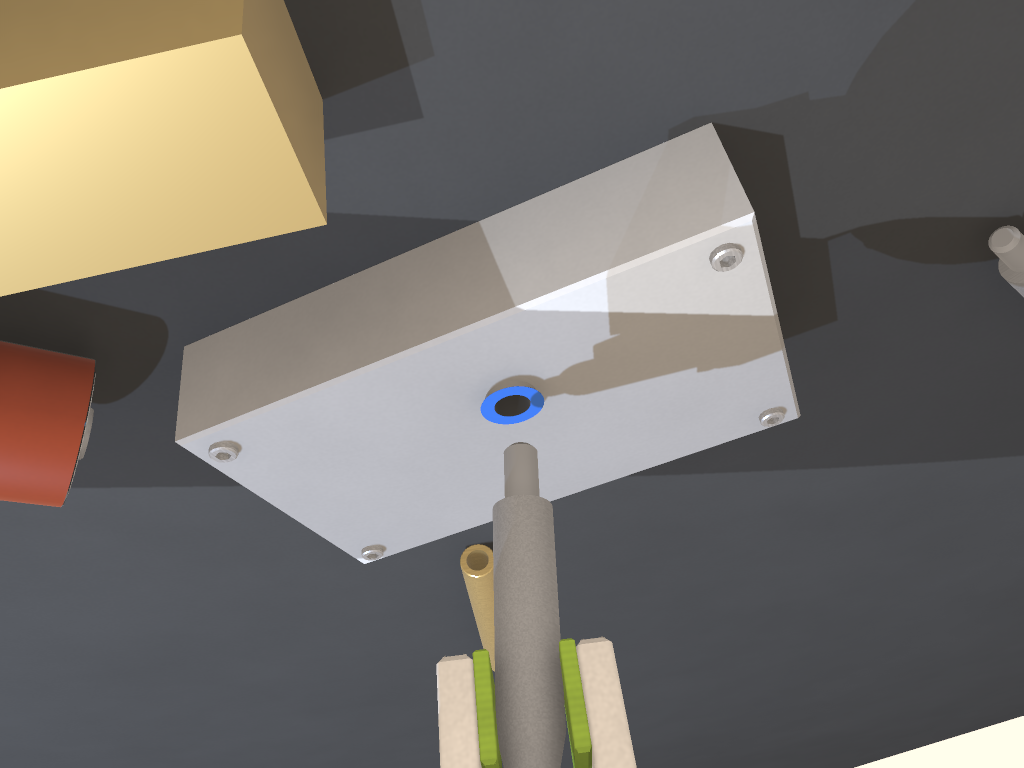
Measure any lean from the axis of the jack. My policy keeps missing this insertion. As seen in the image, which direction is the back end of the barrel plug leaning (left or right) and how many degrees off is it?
Left, 7.4 degrees

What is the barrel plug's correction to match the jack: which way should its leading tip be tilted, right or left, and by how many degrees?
Left, 7.4 degrees

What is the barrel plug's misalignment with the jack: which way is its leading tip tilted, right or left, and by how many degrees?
Right, 7.4 degrees
